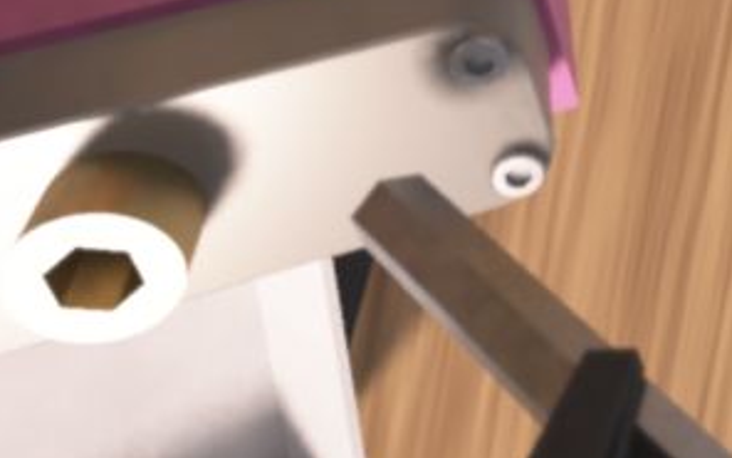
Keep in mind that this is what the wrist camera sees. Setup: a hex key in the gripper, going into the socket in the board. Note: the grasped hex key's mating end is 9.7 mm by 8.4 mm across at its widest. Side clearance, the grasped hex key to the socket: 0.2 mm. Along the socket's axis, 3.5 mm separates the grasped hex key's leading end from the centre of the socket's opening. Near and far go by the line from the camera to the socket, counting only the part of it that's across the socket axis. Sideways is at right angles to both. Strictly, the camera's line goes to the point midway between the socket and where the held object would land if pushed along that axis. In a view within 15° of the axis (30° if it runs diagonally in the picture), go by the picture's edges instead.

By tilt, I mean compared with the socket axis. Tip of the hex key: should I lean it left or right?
Right.
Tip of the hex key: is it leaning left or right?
Left.
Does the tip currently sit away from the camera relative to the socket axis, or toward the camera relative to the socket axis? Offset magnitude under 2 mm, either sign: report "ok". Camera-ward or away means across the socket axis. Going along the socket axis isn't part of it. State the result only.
toward
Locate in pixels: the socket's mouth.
(94,279)
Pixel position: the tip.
(390,207)
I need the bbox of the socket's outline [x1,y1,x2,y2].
[41, 245, 145, 312]
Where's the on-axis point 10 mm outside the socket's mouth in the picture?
(67,342)
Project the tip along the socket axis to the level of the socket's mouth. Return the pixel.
(392,189)
